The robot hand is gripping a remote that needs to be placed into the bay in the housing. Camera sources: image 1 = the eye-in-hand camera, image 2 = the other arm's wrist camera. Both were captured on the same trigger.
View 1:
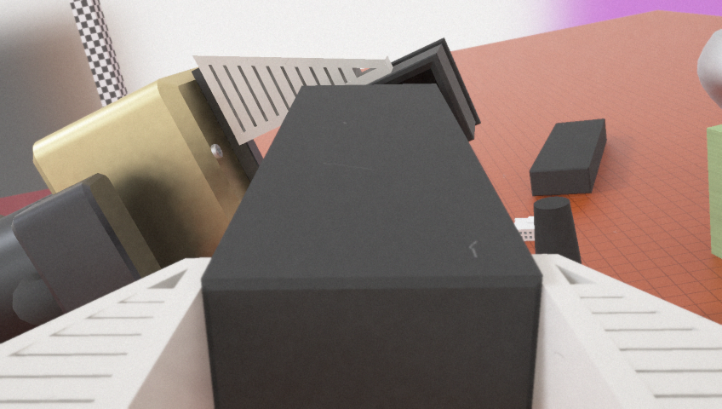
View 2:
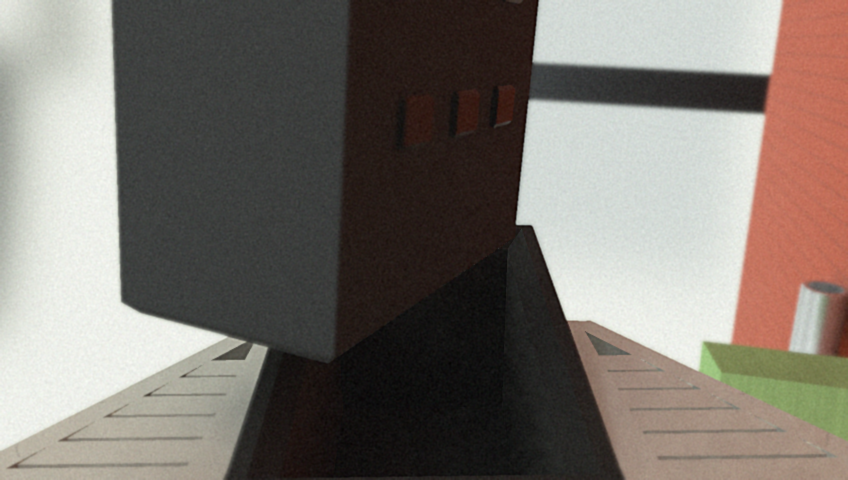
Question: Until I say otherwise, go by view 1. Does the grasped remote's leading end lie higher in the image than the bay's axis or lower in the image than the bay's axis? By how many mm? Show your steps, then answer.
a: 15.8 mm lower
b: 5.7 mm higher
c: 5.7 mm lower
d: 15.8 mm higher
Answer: Tip at [369, 115], bay at [382, 129]
Gap along the axis ≈ 5.6 mm
Pushed straight in, it lands at [371, 111]
Its miss has a component of 17.3 px up in the image
Scale that way ≈ 3.03 px/mm
Offset = 17.3 / 3.03 = 5.7 mm
Final answer: b

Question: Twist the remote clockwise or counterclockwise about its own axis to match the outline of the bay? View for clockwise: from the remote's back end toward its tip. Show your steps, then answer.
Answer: Across its tip, its midline runs from [306, 116] to [431, 114]
Matched to the bay, that would run from [313, 141] to [426, 88]
So it's rolled about 25° clockwise
Final answer: Counterclockwise

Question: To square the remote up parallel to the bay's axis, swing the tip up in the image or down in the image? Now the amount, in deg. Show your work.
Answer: Tip at [369, 115]
50 mm back along its center line: [369, 158]
If it were straight, that would be at [337, 155]
The difference has a component of 2.2 px down in the image
At about 3.91 px/mm, that's 2.2 / 3.91 = 0.6 mm
Its back end leans asin(0.6 / 50) = 1° that way, so its tip points up in the image
Final answer: Down, 1 degree

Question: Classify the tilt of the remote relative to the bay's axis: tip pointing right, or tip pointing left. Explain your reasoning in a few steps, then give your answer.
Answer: Tip at [369, 115]
50 mm back along its center line: [369, 158]
If it were straight, that would be at [337, 155]
The difference has a component of 31.8 px right
At about 3.97 px/mm, that's 31.8 / 3.97 = 8.0 mm
Its back end leans asin(8.0 / 50) = 9° that way, so its tip points left
Final answer: Left

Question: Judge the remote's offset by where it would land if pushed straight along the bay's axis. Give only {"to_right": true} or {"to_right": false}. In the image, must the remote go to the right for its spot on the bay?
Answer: {"to_right": true}

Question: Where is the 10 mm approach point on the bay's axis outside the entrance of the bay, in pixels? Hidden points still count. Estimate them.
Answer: [377, 136]

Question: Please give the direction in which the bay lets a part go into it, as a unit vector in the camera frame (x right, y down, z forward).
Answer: [0.17, -0.32, 0.93]

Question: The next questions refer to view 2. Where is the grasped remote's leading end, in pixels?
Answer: [354, 273]

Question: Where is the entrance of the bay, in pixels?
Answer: [421, 319]

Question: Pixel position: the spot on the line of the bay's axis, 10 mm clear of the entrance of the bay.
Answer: [420, 229]

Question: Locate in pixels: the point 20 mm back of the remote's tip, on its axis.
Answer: [364, 68]

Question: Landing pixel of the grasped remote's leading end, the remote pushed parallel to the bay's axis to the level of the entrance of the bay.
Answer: [356, 322]
